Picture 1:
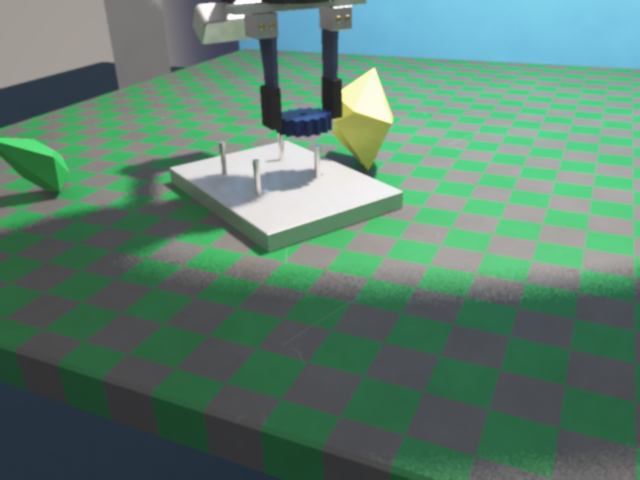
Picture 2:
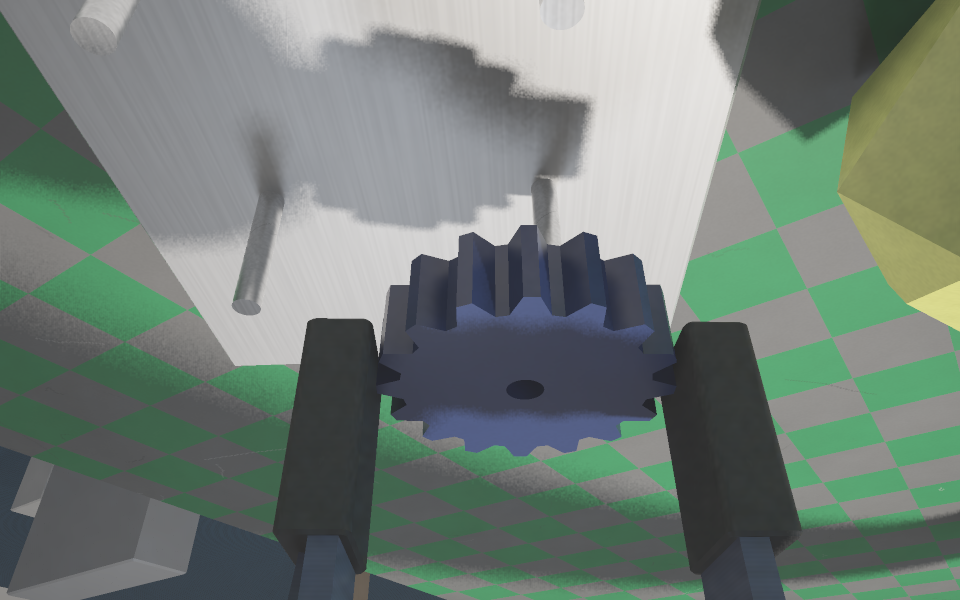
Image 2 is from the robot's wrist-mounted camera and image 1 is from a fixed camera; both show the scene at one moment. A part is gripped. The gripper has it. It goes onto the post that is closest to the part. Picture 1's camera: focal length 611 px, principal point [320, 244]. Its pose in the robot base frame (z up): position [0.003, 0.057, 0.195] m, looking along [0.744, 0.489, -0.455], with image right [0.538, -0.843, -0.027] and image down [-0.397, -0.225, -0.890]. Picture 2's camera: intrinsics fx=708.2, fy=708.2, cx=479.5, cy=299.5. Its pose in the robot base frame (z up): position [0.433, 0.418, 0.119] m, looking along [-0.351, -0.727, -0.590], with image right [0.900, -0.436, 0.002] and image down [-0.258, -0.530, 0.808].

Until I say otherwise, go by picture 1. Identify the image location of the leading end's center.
[304, 129]
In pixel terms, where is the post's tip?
[317, 145]
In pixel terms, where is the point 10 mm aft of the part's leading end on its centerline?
[303, 117]
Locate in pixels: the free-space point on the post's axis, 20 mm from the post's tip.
[316, 120]
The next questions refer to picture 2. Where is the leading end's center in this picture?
[522, 322]
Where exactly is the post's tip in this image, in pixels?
[552, 296]
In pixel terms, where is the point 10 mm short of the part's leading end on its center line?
[524, 375]
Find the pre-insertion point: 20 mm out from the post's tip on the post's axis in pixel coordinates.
[559, 393]
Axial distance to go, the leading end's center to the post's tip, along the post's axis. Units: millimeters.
12 mm
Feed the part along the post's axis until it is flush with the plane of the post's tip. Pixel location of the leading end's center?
[520, 265]
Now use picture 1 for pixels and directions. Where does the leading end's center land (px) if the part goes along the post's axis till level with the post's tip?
[304, 143]
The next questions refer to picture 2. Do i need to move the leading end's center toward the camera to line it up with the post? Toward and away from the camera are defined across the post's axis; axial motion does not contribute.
no
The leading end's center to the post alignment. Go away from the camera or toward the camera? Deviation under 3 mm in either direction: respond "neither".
away
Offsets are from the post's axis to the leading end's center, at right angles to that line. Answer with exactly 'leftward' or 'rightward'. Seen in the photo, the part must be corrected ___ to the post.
rightward
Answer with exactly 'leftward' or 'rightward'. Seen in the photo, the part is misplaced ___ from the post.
leftward
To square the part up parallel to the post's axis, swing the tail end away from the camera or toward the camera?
away
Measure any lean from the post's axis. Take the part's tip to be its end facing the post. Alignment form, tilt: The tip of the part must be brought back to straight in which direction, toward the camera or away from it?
The tip must be brought back 2° toward the camera.
